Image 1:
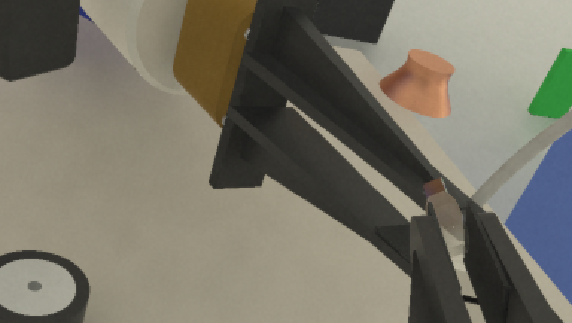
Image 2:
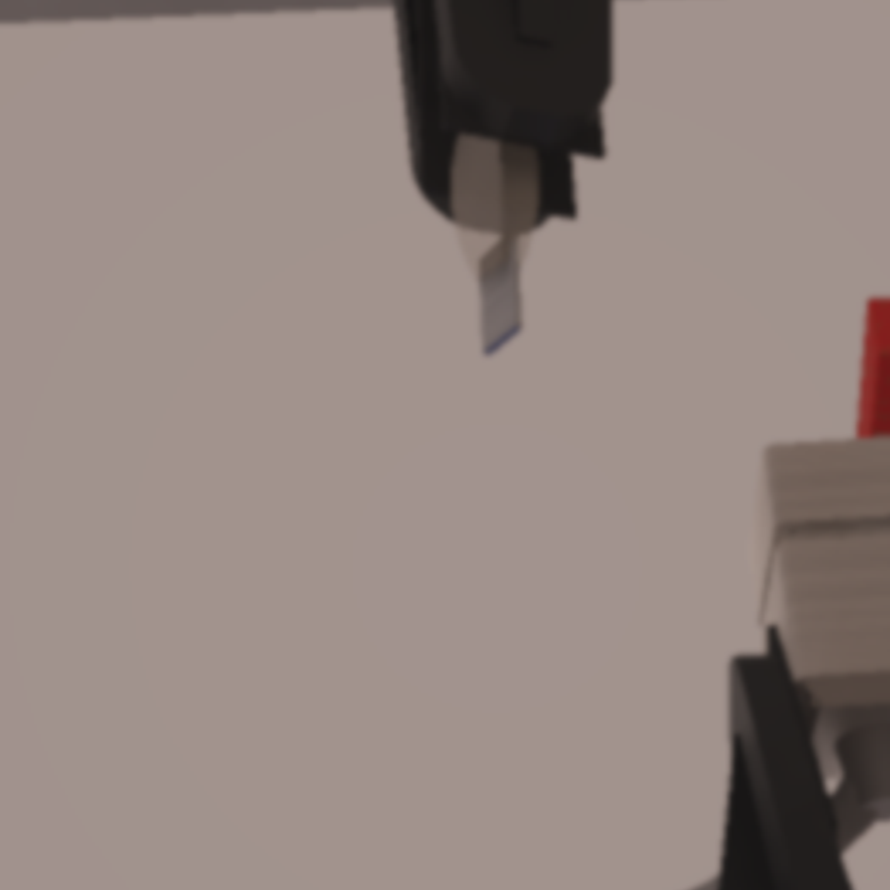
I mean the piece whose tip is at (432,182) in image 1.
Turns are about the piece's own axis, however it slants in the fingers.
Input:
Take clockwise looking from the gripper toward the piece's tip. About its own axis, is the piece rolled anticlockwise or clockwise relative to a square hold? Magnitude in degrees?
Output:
22 degrees anticlockwise
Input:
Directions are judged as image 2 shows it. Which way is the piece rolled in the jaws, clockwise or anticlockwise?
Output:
Clockwise
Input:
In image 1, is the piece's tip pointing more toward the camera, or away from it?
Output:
Away
